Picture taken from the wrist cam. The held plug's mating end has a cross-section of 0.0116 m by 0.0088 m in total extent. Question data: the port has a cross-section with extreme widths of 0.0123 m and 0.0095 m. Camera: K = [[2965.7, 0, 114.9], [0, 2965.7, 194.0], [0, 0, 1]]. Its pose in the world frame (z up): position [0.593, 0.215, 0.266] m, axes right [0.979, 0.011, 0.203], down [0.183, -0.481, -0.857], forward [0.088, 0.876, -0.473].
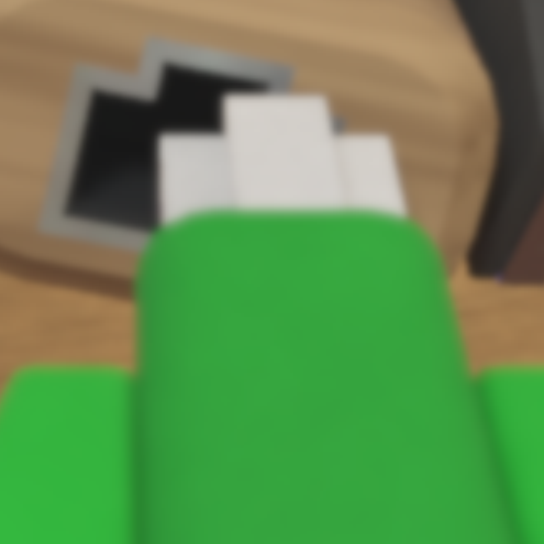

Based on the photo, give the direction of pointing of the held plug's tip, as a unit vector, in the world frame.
[0.01, 0.99, -0.11]

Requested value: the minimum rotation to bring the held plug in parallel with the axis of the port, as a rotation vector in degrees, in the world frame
[-3, 0, 1]

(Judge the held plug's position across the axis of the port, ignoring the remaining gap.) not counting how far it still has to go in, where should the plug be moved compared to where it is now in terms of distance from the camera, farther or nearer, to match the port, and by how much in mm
nearer, 0.9 mm

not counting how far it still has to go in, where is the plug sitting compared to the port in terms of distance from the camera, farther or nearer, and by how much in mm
farther, 0.9 mm

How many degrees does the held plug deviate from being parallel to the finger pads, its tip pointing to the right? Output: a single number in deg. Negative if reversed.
0

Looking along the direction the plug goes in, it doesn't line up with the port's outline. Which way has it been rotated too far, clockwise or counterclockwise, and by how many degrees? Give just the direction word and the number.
counterclockwise 13

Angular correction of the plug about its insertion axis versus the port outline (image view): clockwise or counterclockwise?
clockwise

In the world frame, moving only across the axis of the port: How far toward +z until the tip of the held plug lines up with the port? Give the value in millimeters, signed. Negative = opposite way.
-0.6

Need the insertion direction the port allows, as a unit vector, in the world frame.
[0.00, 0.99, -0.15]

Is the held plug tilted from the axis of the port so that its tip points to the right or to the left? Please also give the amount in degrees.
Right, 2°

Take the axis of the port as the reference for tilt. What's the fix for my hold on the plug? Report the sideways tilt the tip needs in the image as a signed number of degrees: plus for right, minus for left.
-2°

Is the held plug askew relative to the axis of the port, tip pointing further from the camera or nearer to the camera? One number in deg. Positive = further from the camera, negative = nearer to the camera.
-2

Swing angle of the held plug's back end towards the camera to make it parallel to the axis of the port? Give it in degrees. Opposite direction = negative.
+2
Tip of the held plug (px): (272, 194)
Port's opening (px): (191, 175)
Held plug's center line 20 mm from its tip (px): (294, 361)
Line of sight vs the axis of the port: 20°
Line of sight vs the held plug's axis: 23°
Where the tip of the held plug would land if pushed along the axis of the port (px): (269, 178)
